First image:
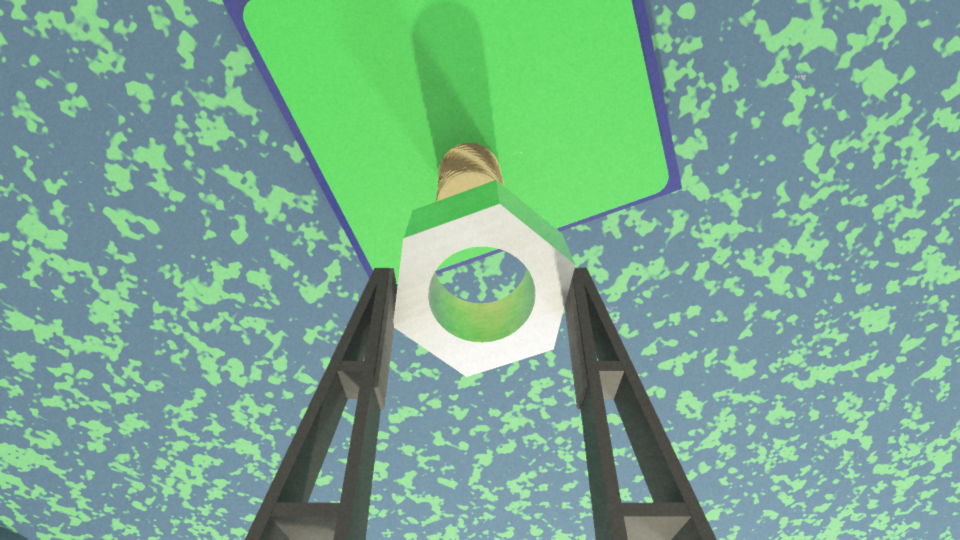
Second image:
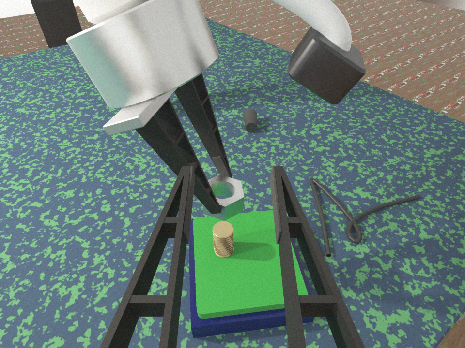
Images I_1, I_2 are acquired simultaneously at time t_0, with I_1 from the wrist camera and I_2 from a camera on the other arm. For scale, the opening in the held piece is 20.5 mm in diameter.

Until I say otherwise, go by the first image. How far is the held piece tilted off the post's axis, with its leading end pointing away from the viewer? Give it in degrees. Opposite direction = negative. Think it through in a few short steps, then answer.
If it were straight, the held piece would be seen about 26° from end-on
It's seen about 23° from end-on
Its back end leans 26 - 23 = 3° toward the viewer, so its leading end points away from the viewer
Answer: 3
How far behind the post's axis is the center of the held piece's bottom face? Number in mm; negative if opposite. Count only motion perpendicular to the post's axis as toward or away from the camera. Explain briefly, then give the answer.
The first image: leading end at (480, 261), post at (472, 207)
The second image: leading end at (221, 204), post at (223, 228)
Let g be the gap along the axis, d the offset away from the first image's camera, and s the offset to the right in the first image
s ≈ 1.1 mm
In the first image it looks 11.8 mm out along the axis: 0.35 g + 0.94 d - 0.01 s = 11.8
In the second image it looks 20.2 mm out along the axis: 0.62 g + 0.17 d - 0.77 s = 20.2
Solving: g = 34.0 mm, d = -0.1 mm
Answer: -0.1
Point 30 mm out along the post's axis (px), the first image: (475, 254)
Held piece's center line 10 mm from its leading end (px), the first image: (481, 280)
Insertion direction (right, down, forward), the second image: [0.01, 0.75, 0.67]
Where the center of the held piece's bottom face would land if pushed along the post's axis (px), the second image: (223, 229)
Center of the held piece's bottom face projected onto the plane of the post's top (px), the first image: (475, 206)
